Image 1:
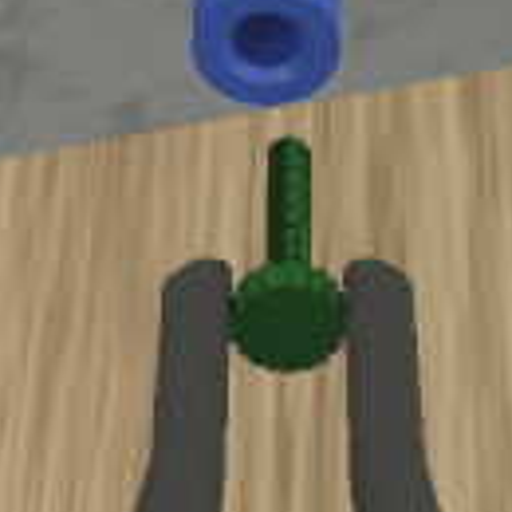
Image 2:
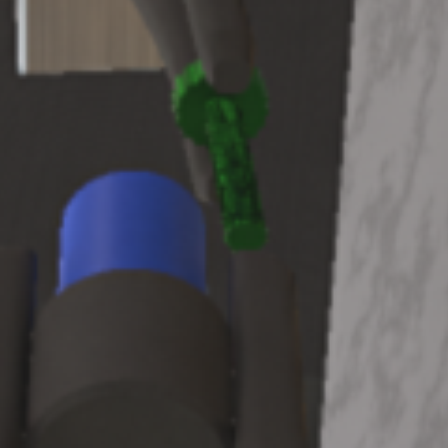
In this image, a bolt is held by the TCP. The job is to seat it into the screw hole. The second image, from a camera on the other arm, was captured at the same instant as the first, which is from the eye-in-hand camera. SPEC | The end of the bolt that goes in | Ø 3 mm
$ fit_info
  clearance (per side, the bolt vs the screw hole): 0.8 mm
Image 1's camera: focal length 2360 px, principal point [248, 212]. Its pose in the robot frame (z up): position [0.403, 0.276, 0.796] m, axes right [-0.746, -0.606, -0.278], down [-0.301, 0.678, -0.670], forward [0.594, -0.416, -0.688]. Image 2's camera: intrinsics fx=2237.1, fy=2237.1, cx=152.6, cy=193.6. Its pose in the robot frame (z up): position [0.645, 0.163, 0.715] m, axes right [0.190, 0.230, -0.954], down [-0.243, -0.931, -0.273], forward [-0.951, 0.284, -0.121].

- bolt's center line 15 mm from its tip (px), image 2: [223, 118]
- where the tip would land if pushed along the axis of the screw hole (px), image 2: [247, 249]
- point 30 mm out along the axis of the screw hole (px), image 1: [262, 383]
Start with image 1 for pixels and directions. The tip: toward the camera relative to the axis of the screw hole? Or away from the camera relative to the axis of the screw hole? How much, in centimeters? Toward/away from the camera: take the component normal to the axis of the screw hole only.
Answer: away, 0.79 cm
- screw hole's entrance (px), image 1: [266, 48]
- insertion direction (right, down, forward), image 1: [0.01, -0.68, 0.74]
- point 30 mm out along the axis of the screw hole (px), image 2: [137, 5]
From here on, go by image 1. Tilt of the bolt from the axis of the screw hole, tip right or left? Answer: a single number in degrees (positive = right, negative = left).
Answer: 0
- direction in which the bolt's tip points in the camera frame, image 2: [0.08, 0.59, -0.81]
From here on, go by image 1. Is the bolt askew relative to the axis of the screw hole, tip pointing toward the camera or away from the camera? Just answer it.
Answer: away
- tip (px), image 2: [246, 238]
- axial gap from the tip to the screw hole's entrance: 0.13 cm
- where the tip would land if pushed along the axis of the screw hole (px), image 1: [289, 140]
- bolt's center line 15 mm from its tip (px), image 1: [287, 295]
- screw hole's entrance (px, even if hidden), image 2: [133, 229]
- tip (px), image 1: [289, 152]
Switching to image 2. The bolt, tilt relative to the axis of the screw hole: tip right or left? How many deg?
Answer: right, 5°
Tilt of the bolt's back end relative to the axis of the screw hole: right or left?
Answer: left
